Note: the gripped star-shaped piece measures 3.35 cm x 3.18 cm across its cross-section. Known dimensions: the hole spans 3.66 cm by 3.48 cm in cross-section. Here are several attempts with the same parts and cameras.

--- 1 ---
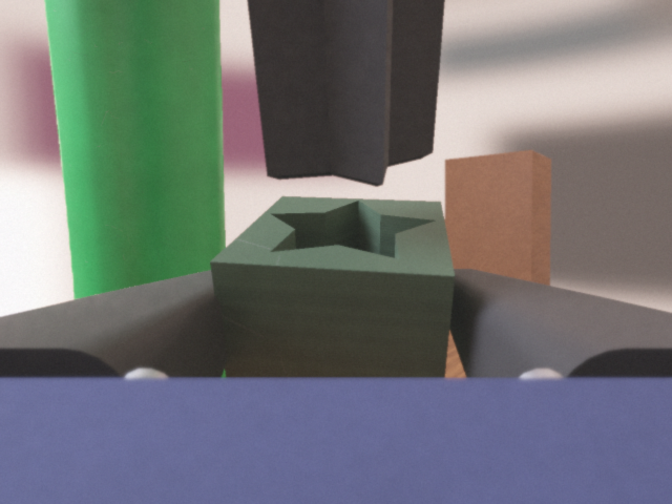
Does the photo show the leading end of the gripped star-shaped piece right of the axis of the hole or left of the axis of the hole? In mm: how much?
0 mm
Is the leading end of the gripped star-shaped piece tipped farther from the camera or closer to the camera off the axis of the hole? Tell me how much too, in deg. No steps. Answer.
farther, 7°
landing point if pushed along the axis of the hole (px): (345, 222)

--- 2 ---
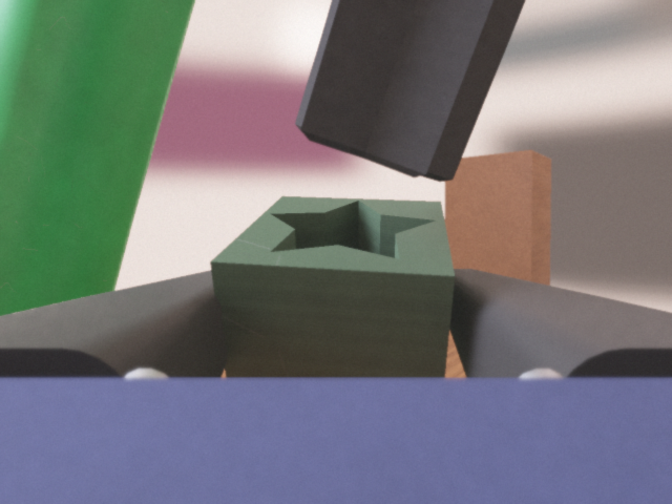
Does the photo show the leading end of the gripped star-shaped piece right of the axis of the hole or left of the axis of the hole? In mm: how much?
right, 4 mm
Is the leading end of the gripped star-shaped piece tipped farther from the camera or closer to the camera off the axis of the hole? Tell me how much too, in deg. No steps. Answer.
closer, 7°
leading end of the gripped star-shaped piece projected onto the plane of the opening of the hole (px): (367, 229)

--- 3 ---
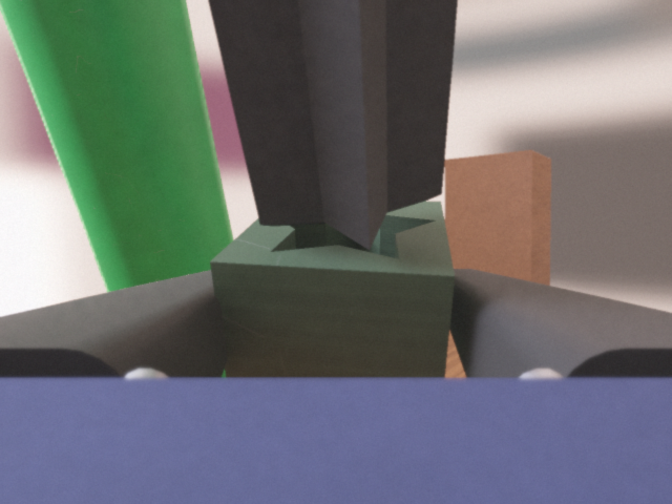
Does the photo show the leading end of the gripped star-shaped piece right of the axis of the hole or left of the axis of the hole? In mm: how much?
0 mm
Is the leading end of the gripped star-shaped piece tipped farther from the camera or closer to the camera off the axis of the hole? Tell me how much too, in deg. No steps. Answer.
farther, 16°
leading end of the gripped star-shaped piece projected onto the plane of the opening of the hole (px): (347, 232)

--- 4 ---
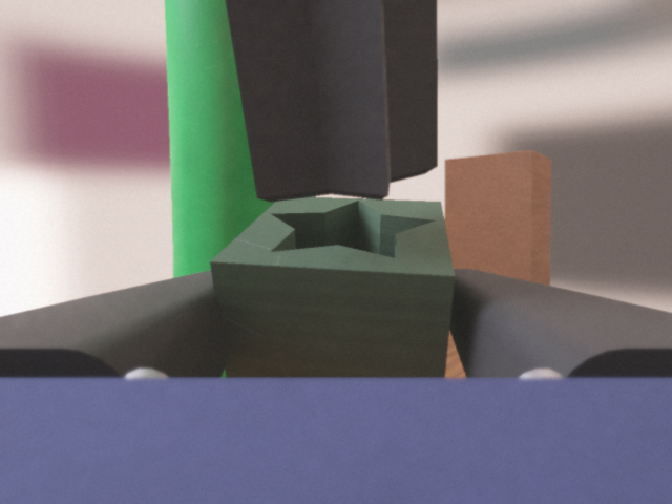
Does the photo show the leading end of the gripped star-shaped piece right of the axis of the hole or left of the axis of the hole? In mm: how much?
left, 1 mm
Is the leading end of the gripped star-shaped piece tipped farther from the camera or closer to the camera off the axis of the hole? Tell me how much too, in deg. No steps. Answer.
closer, 1°
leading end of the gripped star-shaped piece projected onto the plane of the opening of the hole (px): (343, 237)

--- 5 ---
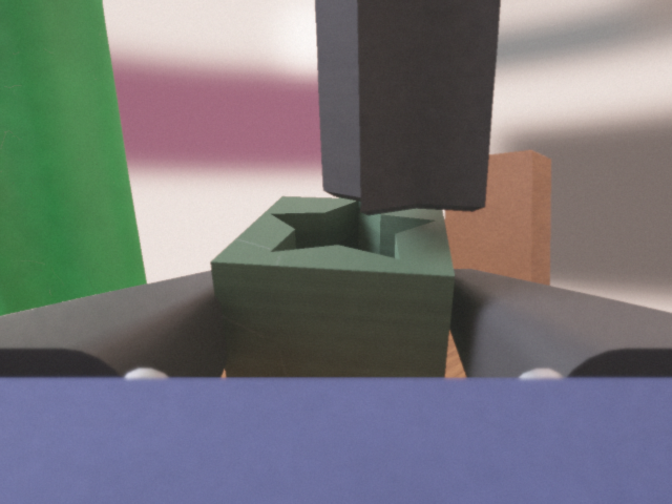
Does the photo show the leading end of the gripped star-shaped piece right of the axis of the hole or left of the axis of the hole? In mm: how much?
right, 12 mm
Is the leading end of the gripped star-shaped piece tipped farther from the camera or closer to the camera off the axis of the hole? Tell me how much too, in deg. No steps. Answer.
closer, 4°
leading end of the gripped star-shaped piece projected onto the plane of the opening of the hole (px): (406, 227)

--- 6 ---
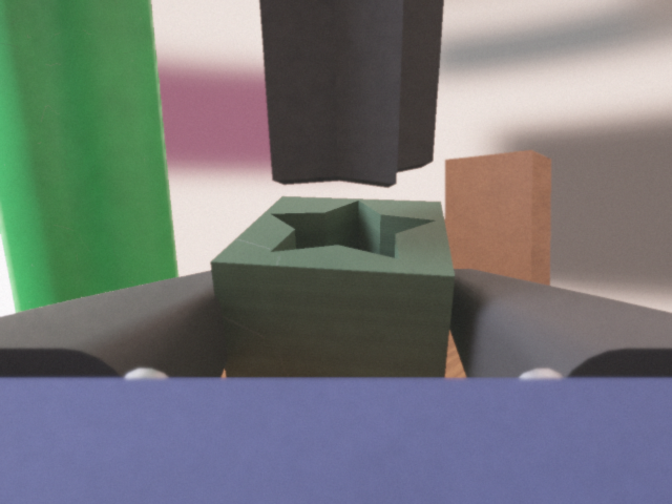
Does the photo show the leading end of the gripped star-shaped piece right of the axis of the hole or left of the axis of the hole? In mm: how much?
0 mm
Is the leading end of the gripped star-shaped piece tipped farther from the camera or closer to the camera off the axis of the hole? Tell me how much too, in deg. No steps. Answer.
0°
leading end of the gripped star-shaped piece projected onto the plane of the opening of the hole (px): (346, 226)

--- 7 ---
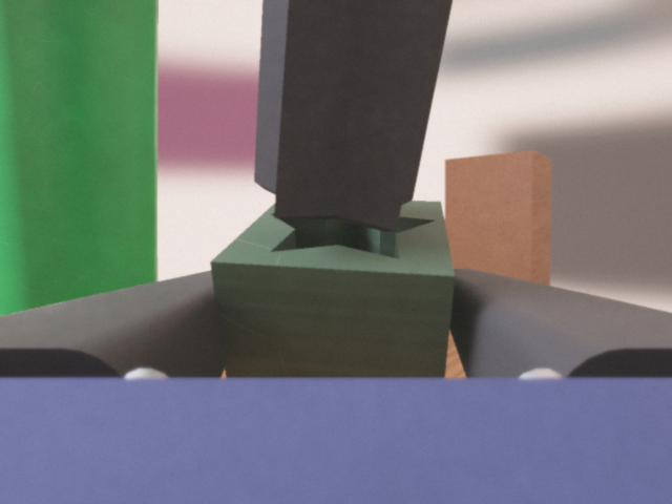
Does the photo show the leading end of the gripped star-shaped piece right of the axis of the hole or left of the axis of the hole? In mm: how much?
left, 2 mm
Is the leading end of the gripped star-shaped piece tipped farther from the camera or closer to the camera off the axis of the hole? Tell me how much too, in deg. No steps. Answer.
farther, 2°
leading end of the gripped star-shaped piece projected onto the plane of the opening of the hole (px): (334, 227)

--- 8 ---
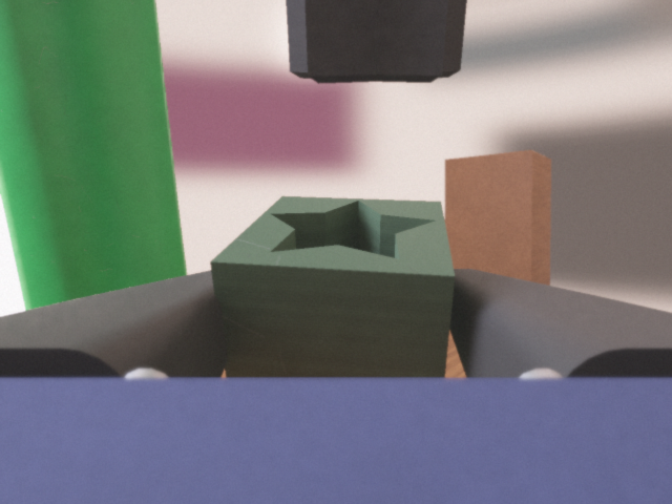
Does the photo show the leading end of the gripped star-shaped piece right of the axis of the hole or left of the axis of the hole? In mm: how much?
right, 5 mm
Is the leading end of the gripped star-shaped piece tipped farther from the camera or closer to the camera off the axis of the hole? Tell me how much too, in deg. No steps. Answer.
farther, 2°
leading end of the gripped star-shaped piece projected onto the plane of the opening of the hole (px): (371, 221)
